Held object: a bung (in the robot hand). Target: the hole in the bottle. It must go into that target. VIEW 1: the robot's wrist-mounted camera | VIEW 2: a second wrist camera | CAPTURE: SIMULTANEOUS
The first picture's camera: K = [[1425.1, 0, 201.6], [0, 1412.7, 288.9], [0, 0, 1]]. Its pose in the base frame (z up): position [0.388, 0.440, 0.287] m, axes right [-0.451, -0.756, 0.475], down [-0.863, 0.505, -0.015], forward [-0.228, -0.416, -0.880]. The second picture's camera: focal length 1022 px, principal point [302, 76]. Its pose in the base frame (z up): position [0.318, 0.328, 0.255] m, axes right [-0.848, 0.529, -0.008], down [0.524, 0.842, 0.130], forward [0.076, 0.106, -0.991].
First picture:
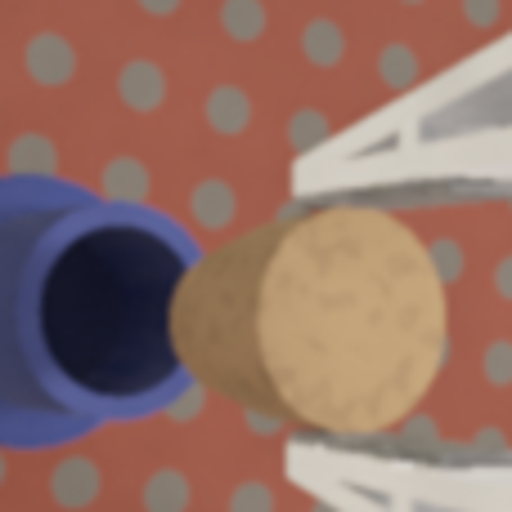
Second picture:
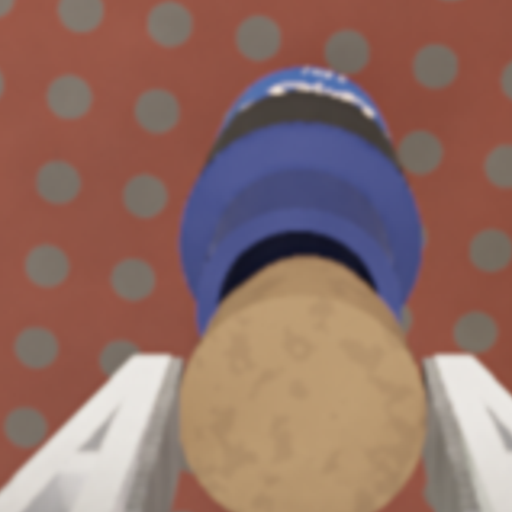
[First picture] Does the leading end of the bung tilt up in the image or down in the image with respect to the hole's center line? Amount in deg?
1° down

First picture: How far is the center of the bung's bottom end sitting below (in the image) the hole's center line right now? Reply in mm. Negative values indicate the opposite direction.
1.3

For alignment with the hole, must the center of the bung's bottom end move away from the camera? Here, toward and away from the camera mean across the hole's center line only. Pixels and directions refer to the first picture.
no

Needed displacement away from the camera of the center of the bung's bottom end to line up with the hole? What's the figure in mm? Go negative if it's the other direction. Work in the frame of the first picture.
-5.3

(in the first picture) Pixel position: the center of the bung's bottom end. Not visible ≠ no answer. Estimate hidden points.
[235, 321]

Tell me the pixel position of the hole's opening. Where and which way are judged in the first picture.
[120, 310]

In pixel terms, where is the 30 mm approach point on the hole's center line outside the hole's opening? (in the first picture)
[232, 310]

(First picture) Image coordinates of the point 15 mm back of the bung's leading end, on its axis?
[305, 320]

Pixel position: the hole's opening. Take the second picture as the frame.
[298, 308]

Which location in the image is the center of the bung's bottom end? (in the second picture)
[306, 329]

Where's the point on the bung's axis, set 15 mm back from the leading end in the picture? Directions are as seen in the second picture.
[303, 377]

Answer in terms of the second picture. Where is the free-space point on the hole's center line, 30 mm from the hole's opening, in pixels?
[295, 401]

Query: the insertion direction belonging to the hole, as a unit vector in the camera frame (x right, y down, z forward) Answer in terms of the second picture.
[0.01, -0.13, 0.99]

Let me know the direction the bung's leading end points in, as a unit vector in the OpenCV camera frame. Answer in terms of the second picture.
[0.02, -0.10, 0.99]

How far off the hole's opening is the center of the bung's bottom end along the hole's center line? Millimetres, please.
21.5 mm

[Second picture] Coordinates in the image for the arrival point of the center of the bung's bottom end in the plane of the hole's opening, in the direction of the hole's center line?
[306, 272]

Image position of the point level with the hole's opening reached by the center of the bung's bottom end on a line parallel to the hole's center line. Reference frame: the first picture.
[156, 320]

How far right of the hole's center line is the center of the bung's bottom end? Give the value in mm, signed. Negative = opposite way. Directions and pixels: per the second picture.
1.1

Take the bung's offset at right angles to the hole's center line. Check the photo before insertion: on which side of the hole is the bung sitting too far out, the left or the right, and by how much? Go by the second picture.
The right, 1.1 mm
